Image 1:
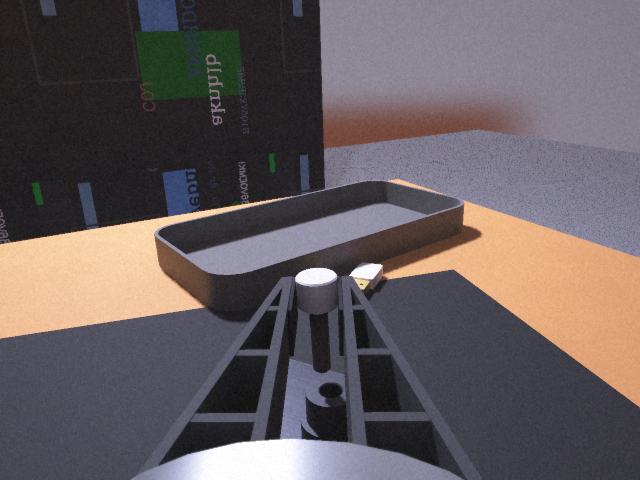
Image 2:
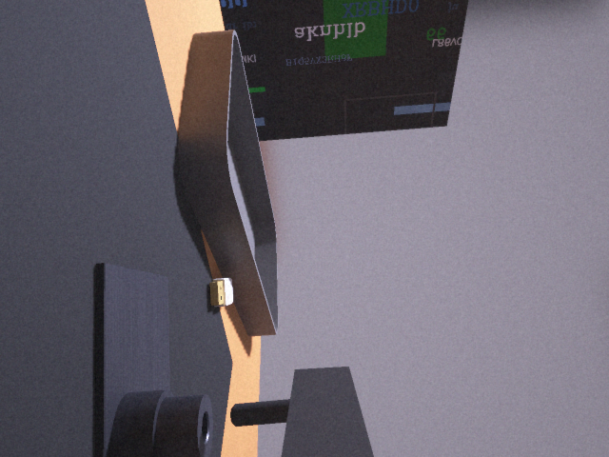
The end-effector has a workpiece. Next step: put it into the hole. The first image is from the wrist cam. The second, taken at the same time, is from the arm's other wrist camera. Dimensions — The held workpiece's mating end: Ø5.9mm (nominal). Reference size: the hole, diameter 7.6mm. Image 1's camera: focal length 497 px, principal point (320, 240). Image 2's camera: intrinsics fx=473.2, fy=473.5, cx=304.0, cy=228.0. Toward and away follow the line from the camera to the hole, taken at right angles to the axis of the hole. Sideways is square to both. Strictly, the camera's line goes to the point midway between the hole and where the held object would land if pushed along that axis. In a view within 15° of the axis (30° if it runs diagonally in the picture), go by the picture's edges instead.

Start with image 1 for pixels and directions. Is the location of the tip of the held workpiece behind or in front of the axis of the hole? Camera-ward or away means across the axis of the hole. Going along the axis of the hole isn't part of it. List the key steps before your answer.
Image 1: leading end at (322, 369), hole at (330, 390)
Image 2: leading end at (231, 415), hole at (205, 427)
Let g be the gap along the axis, d the offset away from image 1's camera, and s the offset to the right in image 1
s ≈ -2.7 mm
In image 1 it looks 6.5 mm out along the axis: 0.8 g + 0.6 d + 0.01 s = 6.5
In image 2 it looks -2.6 mm across the axis (down is positive): -0.66 d + 0.75 s = -2.6
Solving: g = 7.5 mm, d = 0.9 mm
Answer: behind
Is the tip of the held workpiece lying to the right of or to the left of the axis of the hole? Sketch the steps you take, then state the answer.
Leading end at (322, 369), hole at (330, 390)
Gap along the axis ≈ 7.4 mm
Pushed straight in, it lands at (322, 388)
Its miss has a component of 8.0 px to the left
Scale that way ≈ 2.98 px/mm
Offset = 8.0 / 2.98 = 2.7 mm
Answer: left
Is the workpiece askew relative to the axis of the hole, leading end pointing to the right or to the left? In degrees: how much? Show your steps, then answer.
Leading end at (322, 369)
30 mm back along its center line: (316, 288)
If it were straight, that would be at (319, 288)
The difference has a component of 2.3 px to the left
At about 3.22 px/mm, that's 2.3 / 3.22 = 0.7 mm
Its rear end leans asin(0.7 / 30) = 1° that way, so its leading end points to the right
Answer: right, 1°
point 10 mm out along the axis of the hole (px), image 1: (330, 364)
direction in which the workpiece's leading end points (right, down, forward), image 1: [0.06, 0.94, 0.35]
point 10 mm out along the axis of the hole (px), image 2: (241, 425)
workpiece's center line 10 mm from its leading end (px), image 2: (267, 412)
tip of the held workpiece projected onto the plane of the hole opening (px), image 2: (205, 417)
